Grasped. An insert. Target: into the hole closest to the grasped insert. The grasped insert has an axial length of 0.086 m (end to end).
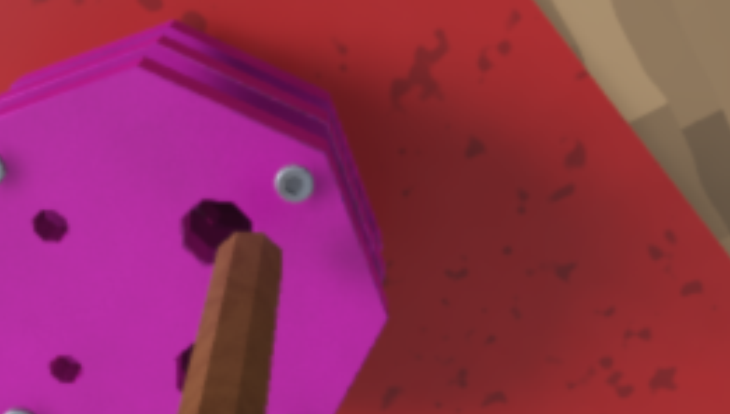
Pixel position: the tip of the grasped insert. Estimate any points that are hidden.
(250, 260)
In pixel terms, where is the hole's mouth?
(218, 234)
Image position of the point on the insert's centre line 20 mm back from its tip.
(240, 319)
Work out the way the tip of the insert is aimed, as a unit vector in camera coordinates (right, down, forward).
[-0.03, -0.52, 0.85]
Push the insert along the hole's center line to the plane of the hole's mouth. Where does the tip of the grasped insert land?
(256, 231)
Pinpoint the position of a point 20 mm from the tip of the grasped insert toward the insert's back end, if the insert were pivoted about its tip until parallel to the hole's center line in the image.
(239, 314)
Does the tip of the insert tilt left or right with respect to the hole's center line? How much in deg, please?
left, 0.9 degrees
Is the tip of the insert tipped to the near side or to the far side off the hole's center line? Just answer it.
near side
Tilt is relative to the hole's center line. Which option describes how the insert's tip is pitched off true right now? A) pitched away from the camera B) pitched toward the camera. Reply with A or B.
B
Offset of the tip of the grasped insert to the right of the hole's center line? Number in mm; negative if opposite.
6.7
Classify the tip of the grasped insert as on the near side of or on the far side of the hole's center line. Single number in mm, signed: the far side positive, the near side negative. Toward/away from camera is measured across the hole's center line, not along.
-2.5
